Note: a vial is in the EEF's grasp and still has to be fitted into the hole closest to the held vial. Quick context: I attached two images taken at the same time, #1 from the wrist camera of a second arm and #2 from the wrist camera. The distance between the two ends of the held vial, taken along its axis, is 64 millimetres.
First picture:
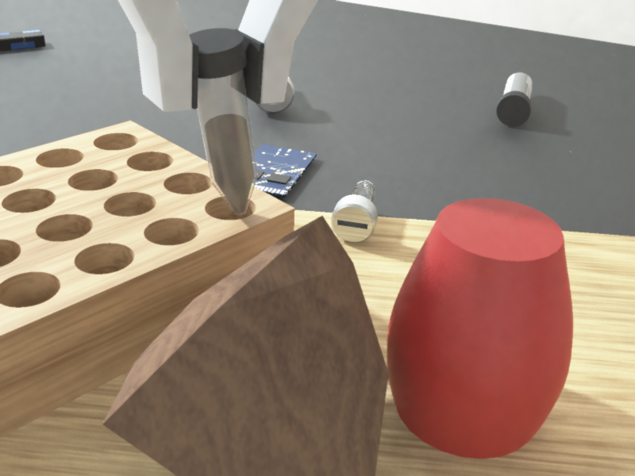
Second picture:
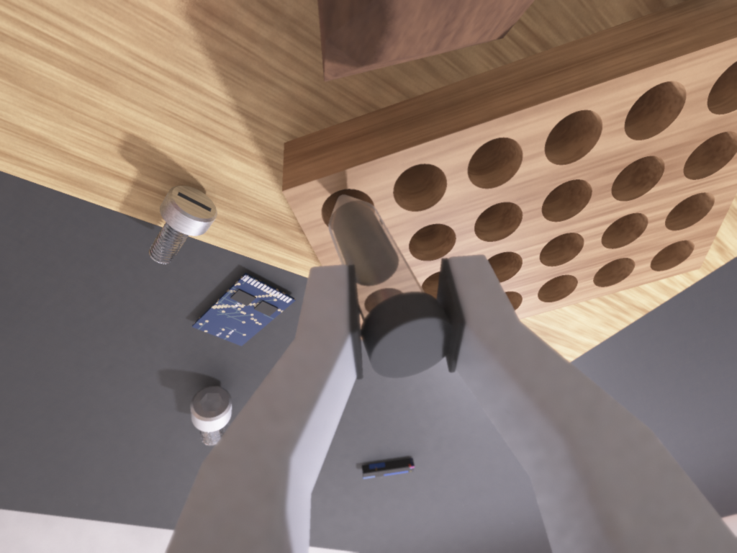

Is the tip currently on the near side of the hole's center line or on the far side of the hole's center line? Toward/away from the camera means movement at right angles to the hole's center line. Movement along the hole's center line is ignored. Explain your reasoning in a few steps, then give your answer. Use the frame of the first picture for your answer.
The first picture: tip at (240, 212), hole at (230, 207)
The second picture: tip at (343, 200), hole at (348, 212)
Let g be the gap along the axis, d the offset away from the first picture's camera, and s the offset to the right in the first picture
s ≈ 3.5 mm
In the first picture it looks -1.7 mm out along the axis: 0.88 g + 0.48 d = -1.7
In the second picture it looks -1.0 mm across the axis (right is positive): -0.47 d - 0.88 s = -1.0
Solving: g = 0.5 mm, d = -4.4 mm
So: near side
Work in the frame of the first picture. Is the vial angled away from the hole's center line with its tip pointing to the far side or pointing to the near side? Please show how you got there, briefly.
If it were straight, the vial would be seen about 61° from end-on
It's seen about 55° from end-on
Its tail end leans 61 - 55 = 6° to the near side, so its tip points to the far side
So: far side
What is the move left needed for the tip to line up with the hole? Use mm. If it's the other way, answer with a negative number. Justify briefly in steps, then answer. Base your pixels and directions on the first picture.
Tip at (240, 212), hole at (230, 207)
Gap along the axis ≈ 0.5 mm
Pushed straight in, it lands at (240, 213)
Its miss has a component of 9.8 px right
Scale that way ≈ 2.8 px/mm
Offset = 9.8 / 2.8 = 3.5 mm
So: 3.5
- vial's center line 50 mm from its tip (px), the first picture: (218, 83)
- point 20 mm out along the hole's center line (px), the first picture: (229, 157)
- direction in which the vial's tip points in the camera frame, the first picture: [0.07, 0.79, 0.61]
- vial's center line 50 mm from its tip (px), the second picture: (392, 304)
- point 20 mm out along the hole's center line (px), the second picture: (354, 250)
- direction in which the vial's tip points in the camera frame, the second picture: [-0.28, -0.64, 0.71]
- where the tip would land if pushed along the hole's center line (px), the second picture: (343, 199)
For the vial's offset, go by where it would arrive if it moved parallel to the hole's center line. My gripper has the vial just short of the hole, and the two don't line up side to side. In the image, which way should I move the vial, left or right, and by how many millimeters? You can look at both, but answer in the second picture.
Right, 1.1 mm
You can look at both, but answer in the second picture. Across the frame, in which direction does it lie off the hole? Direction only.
left
